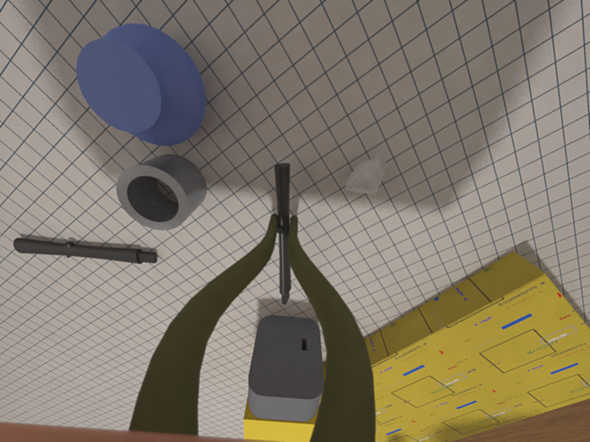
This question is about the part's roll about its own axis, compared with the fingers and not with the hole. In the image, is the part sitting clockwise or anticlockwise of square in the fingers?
clockwise
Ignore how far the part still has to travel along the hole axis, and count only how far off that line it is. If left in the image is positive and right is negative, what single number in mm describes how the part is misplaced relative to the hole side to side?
+13.9 mm
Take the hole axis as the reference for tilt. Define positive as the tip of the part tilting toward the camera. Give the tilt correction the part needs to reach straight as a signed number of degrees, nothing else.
-3
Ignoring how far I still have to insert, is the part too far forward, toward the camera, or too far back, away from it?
It's too far back.
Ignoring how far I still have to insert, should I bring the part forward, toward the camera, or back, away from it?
I should bring it forward.
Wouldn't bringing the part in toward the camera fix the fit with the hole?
Yes
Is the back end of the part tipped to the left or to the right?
left
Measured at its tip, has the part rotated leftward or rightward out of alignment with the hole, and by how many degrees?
Rightward, 6°
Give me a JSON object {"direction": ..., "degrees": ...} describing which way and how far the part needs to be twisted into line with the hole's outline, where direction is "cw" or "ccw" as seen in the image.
{"direction": "ccw", "degrees": 18}
